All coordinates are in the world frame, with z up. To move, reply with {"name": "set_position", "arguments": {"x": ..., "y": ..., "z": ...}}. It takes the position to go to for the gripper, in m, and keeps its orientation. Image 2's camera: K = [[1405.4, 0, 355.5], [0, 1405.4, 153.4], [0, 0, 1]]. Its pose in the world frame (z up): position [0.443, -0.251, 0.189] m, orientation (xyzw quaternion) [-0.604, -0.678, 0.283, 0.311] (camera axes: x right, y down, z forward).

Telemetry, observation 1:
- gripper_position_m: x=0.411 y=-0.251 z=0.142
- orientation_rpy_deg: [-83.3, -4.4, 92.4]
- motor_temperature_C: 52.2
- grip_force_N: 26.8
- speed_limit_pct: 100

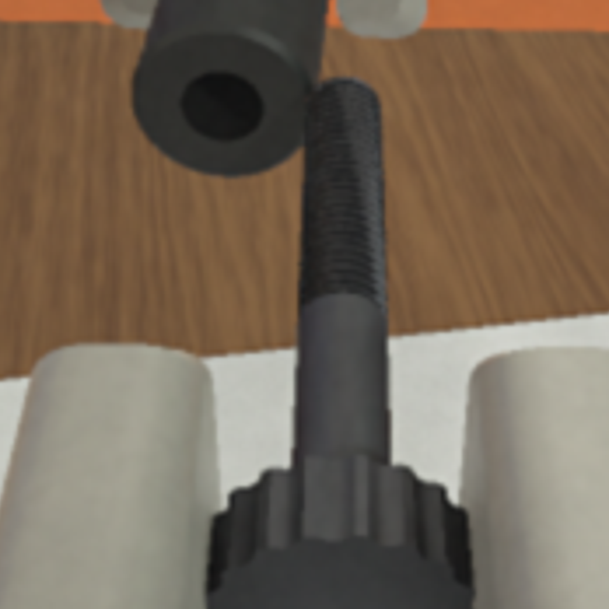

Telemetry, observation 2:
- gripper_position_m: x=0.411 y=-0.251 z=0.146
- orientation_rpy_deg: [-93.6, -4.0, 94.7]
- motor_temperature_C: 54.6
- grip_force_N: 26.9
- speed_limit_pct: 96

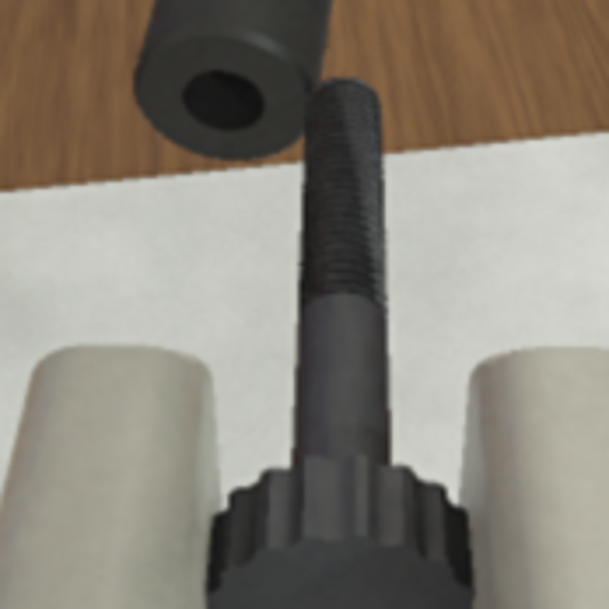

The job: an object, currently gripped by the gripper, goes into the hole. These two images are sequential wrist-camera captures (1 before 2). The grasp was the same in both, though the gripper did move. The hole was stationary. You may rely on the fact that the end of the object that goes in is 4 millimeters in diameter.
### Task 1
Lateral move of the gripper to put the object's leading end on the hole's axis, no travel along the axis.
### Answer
{"name": "set_position", "arguments": {"x": 0.411, "y": -0.257, "z": 0.145}}

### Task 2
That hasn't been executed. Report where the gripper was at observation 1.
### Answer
x=0.411 y=-0.251 z=0.142

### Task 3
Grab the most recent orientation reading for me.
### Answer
[-93.6, -4.0, 94.7]
